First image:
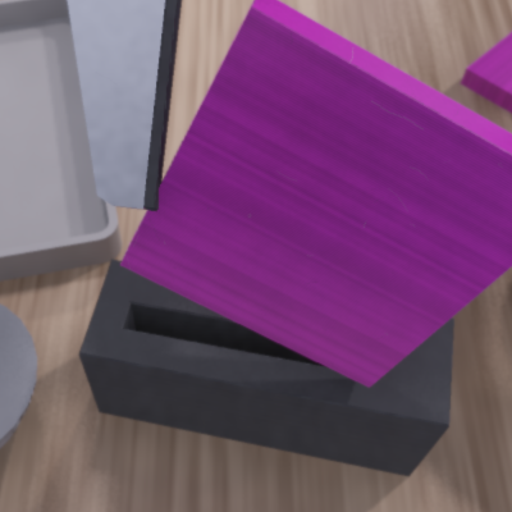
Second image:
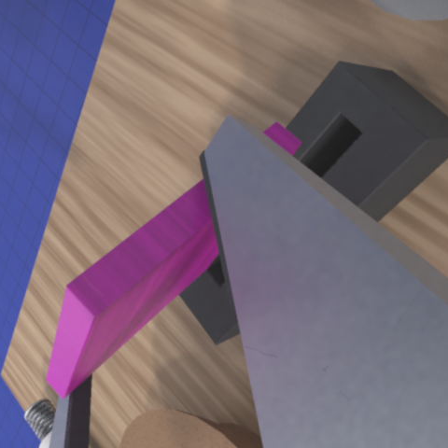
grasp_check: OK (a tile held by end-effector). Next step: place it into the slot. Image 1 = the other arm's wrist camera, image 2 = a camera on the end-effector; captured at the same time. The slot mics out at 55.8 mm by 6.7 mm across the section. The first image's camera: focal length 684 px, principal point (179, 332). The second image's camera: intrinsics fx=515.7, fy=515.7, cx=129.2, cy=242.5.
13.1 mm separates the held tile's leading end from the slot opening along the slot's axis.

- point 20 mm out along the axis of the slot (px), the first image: (255, 286)
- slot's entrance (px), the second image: (272, 210)
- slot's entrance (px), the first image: (250, 337)
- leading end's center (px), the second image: (236, 208)
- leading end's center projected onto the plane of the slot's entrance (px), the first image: (247, 348)
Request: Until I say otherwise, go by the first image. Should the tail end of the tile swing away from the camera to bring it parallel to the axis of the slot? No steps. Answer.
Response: no
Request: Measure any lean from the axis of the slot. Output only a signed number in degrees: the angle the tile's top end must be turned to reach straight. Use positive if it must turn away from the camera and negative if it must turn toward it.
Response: -11.2
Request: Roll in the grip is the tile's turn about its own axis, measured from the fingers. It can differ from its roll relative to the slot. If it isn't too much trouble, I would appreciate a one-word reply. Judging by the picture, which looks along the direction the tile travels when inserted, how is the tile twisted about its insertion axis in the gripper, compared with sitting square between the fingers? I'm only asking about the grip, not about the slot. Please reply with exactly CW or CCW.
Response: CW
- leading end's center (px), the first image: (250, 317)
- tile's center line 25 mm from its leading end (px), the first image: (317, 233)
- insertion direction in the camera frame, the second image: [0.72, -0.16, 0.68]
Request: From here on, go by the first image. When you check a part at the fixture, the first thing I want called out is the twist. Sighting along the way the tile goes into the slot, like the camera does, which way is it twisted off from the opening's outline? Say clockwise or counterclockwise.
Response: clockwise
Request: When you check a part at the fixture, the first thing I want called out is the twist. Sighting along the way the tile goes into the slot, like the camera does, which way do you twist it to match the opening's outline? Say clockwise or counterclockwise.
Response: counterclockwise
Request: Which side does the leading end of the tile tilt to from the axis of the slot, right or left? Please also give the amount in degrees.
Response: 23.6° left
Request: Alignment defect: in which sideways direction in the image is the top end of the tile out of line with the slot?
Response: Right
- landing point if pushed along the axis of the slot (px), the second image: (265, 202)
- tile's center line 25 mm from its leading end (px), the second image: (166, 268)
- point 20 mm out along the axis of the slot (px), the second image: (226, 220)
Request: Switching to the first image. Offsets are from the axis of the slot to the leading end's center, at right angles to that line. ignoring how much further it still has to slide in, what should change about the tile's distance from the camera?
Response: make it farther
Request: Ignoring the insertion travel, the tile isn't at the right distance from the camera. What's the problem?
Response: It's too close to the camera.
